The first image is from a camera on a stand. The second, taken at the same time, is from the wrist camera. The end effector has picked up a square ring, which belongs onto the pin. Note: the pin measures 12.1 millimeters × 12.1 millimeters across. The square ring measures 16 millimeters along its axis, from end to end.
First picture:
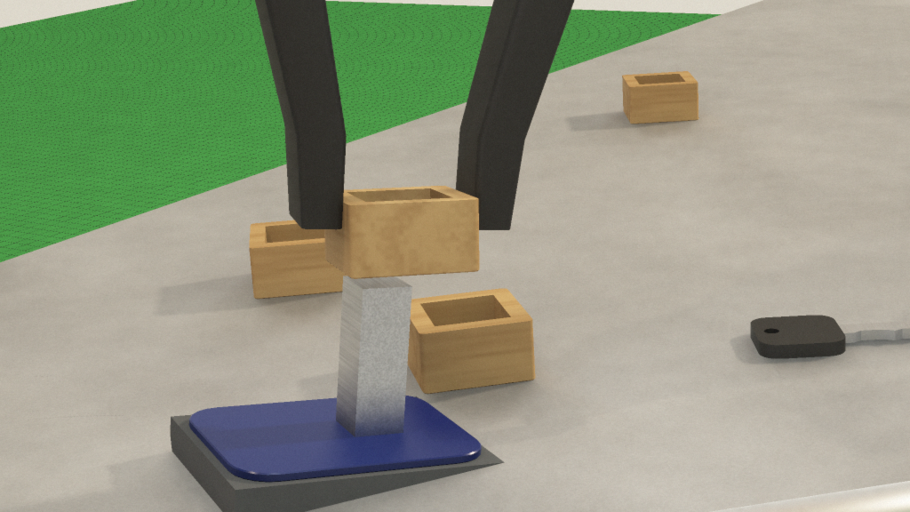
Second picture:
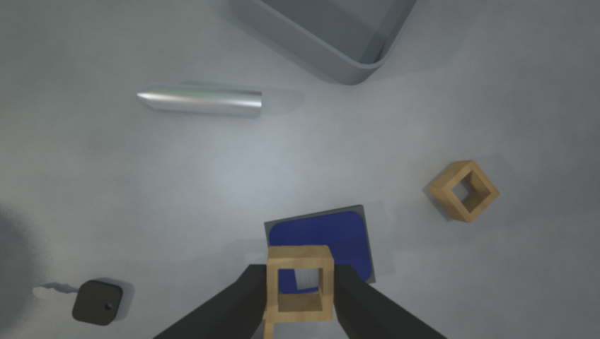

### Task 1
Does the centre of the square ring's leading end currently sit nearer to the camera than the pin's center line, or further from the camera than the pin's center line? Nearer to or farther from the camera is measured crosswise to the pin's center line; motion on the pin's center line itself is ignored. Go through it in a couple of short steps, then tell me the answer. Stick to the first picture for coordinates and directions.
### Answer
The first picture: leading end at (400, 265), pin at (377, 281)
The second picture: leading end at (298, 274), pin at (307, 276)
Let g be the gap along the axis, d the offset away from the first picture's camera, and s the offset to the right in the first picture
s ≈ 5.0 mm
In the first picture it looks 3.8 mm out along the axis: 0.97 g + 0.24 d = 3.8
In the second picture it looks -1.2 mm out along the axis: 0.33 g + 0.9 d - 0.3 s = -1.2
Solving: g = 4.2 mm, d = -1.2 mm
Answer: Nearer
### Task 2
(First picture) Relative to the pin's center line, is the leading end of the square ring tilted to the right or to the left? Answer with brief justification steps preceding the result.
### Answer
Leading end at (400, 265)
10 mm back along its center line: (399, 221)
If it were straight, that would be at (403, 222)
The difference has a component of 3.4 px to the left
At about 4.42 px/mm, that's 3.4 / 4.42 = 0.8 mm
Its rear end leans asin(0.8 / 10) = 5° that way, so its leading end points to the right
Answer: Right
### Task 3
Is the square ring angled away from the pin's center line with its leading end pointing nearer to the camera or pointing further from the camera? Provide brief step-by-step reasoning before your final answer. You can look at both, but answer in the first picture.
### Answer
Leading end at (400, 265)
10 mm back along its center line: (399, 221)
If it were straight, that would be at (403, 222)
The difference has a component of 0.7 px further from the camera
At about 0.91 px/mm, that's 0.7 / 0.91 = 0.8 mm
Its rear end leans asin(0.8 / 10) = 5° that way, so its leading end points nearer to the camera
Answer: Nearer
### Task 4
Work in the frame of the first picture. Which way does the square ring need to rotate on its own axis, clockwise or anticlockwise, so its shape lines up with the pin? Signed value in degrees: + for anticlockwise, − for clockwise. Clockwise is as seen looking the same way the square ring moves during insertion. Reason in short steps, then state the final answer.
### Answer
Across its leading end, its midline runs from (337, 269) to (462, 261)
Matched to the pin, that would run from (340, 270) to (458, 260)
So it's rolled about 9° clockwise
Answer: +9
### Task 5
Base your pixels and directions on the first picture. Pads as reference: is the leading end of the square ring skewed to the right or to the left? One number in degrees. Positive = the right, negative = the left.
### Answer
+3
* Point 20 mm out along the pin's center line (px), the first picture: (382, 195)
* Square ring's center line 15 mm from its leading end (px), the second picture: (300, 288)
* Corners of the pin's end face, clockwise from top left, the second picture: (293, 266), (317, 262), (321, 286), (297, 289)
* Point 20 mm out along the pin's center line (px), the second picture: (308, 292)
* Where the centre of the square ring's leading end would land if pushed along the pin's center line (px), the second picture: (298, 271)
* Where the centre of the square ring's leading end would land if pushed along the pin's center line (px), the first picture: (399, 283)
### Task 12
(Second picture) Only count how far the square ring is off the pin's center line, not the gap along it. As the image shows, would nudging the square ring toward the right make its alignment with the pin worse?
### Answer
No
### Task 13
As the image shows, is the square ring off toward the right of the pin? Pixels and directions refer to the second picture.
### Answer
No
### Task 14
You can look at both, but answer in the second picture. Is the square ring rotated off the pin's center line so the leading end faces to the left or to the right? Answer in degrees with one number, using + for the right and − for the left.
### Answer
-3
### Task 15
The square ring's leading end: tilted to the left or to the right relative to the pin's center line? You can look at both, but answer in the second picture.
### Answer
Left
